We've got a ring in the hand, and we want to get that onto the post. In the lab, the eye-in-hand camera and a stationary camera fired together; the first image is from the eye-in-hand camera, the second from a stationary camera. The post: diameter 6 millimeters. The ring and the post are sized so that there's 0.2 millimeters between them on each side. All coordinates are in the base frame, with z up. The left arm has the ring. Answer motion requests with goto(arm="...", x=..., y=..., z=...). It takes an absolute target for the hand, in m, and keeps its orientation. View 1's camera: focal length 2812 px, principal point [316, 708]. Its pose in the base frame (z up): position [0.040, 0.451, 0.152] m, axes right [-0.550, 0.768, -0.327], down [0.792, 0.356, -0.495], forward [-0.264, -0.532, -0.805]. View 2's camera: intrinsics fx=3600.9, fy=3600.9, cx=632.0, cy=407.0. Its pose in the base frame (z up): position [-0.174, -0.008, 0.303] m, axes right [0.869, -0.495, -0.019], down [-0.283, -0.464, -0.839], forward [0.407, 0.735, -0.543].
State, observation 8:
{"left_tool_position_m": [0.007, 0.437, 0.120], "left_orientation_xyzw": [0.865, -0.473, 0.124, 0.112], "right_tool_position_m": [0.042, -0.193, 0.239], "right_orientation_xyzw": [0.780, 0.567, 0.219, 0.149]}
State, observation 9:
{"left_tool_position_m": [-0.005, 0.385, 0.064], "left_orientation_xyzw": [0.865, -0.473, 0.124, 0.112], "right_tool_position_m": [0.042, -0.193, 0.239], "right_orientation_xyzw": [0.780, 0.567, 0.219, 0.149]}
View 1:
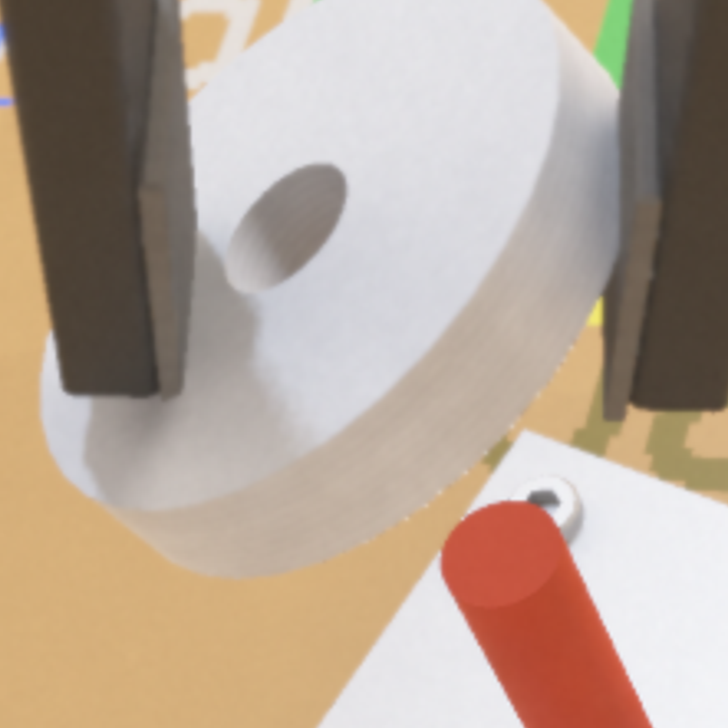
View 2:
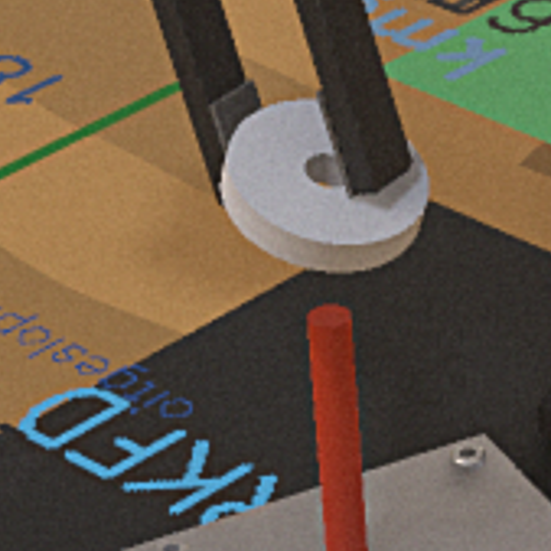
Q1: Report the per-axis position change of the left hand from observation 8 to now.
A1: [-0.012, -0.052, -0.056]
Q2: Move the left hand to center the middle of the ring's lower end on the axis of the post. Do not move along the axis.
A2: goto(arm="left", x=-0.005, y=0.386, z=0.064)
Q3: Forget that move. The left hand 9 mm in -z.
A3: goto(arm="left", x=-0.005, y=0.385, z=0.055)
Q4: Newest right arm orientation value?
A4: [0.780, 0.567, 0.219, 0.149]
